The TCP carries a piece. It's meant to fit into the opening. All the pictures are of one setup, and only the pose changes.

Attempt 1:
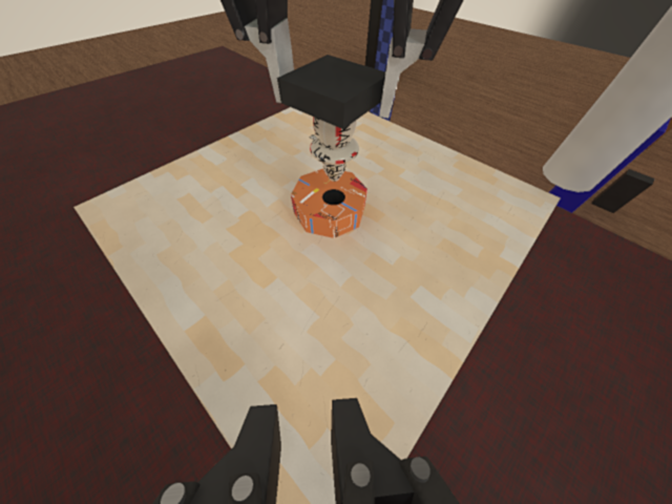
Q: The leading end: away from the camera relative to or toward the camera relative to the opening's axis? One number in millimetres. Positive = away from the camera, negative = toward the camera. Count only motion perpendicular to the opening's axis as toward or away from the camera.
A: -0.3

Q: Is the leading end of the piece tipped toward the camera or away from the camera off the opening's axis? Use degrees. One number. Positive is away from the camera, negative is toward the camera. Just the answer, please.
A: 0

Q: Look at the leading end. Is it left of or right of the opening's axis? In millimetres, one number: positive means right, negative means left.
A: 0.6

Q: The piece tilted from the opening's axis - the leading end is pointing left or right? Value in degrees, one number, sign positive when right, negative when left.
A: 0

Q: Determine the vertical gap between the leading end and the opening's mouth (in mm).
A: 23.3 mm

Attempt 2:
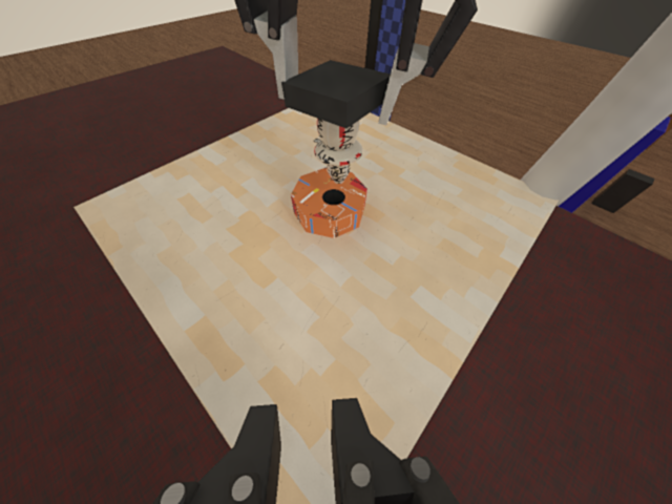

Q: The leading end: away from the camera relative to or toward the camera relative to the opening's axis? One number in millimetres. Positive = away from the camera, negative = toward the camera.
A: -1.1

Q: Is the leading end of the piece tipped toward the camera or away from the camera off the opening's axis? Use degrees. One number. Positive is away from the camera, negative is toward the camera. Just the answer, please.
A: -2

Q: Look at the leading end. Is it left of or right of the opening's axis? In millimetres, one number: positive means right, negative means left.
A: 4.7

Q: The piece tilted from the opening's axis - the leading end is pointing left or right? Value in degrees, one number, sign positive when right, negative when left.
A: 2

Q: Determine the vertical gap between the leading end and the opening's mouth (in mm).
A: 21.0 mm

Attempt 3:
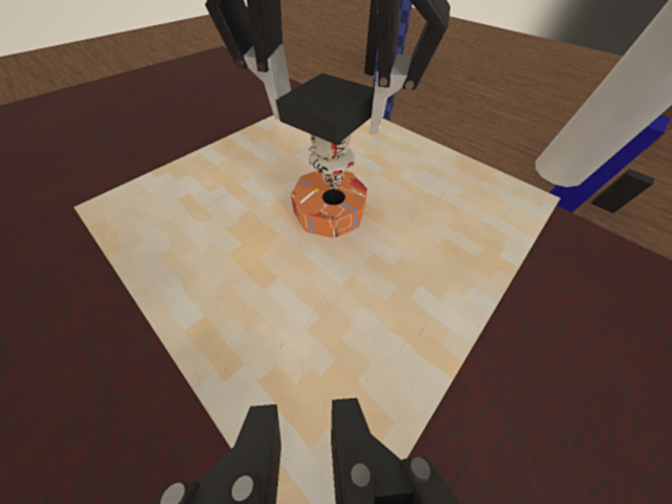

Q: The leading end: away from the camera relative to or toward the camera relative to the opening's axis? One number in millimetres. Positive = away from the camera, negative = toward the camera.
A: 4.3

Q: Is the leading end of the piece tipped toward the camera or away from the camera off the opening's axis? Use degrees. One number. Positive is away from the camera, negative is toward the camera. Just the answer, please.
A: 1

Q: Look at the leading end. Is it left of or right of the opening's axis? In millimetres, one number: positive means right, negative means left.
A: -0.1

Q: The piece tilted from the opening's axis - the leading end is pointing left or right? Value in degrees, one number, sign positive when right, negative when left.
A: 3

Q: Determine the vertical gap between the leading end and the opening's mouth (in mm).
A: 10.4 mm

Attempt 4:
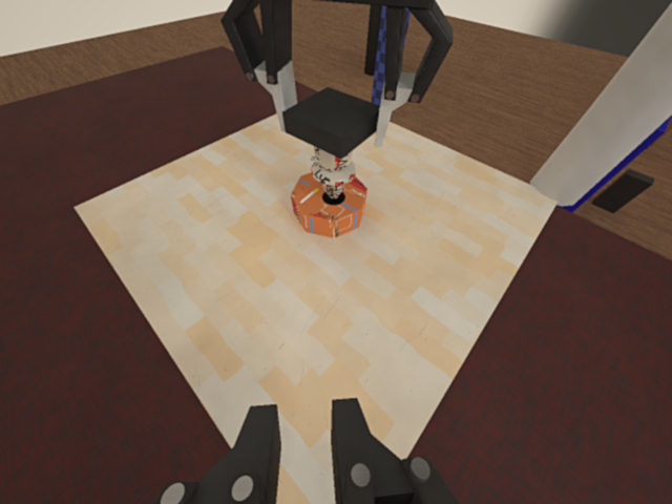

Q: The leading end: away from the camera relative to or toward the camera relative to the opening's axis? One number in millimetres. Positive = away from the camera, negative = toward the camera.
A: 0.0

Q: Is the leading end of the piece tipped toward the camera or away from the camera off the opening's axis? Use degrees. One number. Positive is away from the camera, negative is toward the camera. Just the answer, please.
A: 0

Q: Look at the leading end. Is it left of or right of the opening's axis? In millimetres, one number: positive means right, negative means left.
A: 0.0

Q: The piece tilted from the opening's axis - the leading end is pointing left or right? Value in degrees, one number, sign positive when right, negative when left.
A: 0

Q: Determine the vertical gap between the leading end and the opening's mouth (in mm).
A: 2.0 mm

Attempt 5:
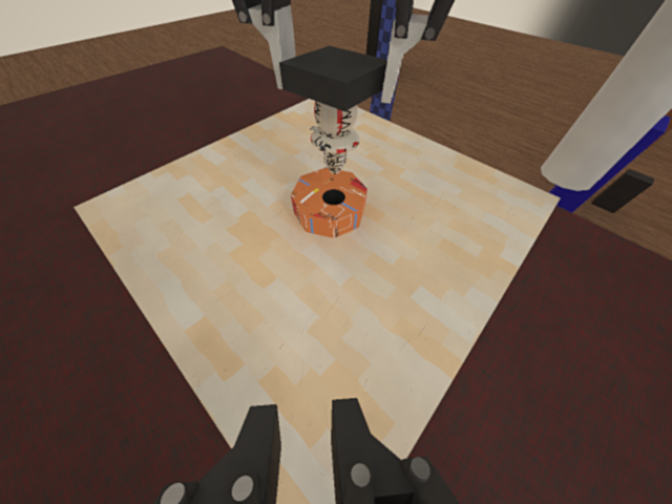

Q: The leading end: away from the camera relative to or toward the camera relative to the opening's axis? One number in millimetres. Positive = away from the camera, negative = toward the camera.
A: 3.4

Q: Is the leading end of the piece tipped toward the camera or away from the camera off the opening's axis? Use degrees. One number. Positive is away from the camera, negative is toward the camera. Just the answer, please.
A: -3

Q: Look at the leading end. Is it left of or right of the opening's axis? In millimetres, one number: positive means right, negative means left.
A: 0.8

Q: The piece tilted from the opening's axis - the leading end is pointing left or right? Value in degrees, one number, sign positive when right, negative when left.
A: -1

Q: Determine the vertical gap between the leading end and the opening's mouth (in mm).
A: 28.3 mm

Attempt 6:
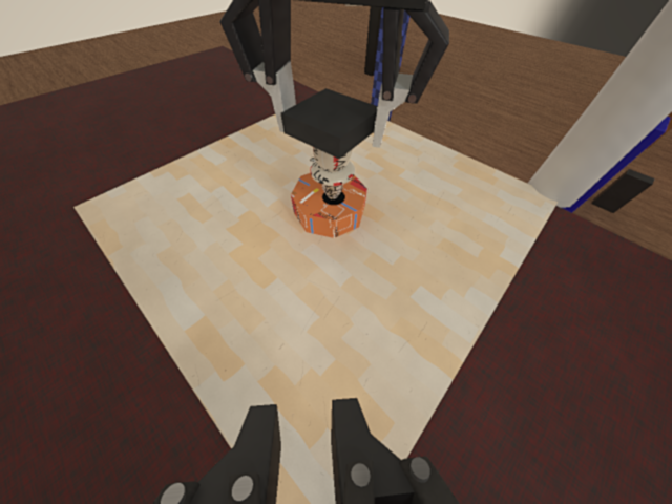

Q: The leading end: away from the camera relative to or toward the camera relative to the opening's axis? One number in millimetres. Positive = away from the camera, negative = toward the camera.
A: 0.3

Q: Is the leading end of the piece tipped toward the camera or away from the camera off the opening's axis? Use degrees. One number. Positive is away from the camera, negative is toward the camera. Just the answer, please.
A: -1

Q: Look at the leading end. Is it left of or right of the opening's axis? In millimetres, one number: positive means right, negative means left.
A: -0.9

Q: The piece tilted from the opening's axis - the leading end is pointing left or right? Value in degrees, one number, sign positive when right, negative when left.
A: 0

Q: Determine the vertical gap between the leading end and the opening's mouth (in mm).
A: 0.9 mm

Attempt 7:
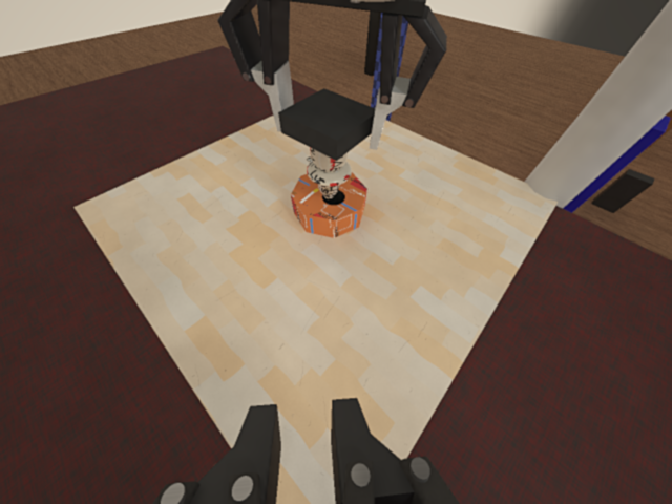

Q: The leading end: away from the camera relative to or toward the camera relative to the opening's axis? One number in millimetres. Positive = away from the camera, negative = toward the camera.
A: 1.5

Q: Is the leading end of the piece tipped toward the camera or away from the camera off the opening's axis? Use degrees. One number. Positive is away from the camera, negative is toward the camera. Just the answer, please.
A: 0

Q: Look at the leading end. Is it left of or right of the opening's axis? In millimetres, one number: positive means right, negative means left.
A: -5.0

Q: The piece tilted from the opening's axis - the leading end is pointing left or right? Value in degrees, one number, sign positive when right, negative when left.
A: -1

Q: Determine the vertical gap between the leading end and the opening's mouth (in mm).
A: 0.3 mm

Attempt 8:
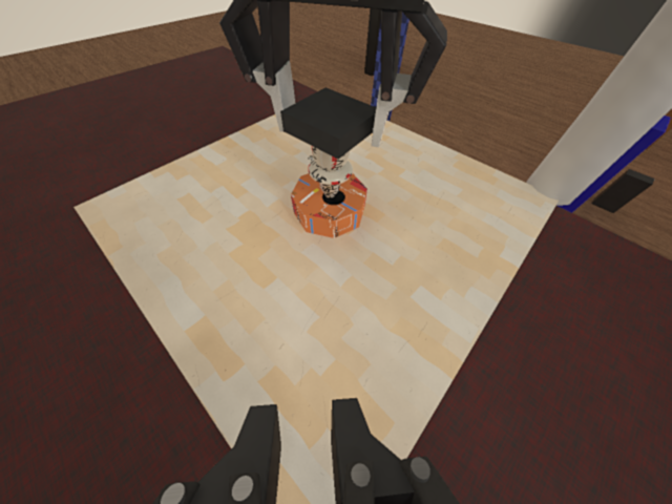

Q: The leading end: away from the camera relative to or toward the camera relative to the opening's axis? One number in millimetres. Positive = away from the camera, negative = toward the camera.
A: 3.2

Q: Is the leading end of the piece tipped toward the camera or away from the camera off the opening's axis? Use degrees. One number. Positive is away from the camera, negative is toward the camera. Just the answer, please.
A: 0

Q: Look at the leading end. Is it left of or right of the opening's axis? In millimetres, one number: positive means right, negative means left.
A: -3.8

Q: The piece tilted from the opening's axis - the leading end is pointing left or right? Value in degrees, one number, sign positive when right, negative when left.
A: -1

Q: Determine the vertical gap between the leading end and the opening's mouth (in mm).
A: 0.3 mm
